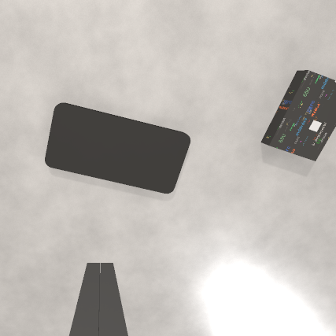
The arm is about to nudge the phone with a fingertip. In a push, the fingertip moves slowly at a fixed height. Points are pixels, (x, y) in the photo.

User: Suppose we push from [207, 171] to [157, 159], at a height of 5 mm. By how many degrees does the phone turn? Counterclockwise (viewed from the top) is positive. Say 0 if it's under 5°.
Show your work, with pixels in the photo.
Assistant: In the photo, it goes mostly left.
The center of mass is at [116, 149].
The push's line passes through the center of mass.
Pushing left, through the center of mass, slides it with almost no turn.
Answer: 0
